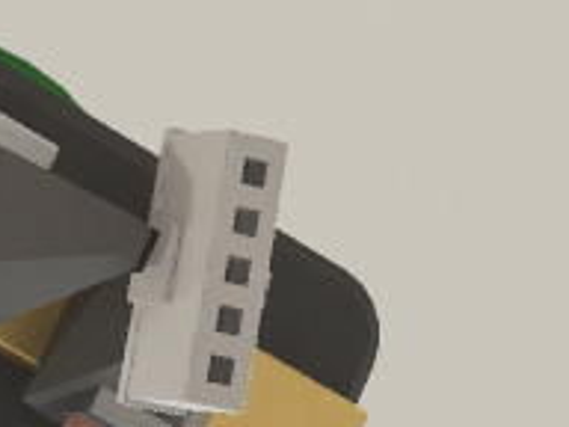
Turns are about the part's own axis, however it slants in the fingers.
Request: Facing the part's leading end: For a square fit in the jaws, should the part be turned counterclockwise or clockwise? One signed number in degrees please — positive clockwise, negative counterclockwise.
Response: 17
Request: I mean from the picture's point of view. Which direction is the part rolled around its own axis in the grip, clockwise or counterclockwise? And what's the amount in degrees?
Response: counterclockwise, 17 degrees
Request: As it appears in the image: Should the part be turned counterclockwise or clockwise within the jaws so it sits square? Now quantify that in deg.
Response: clockwise, 17 degrees
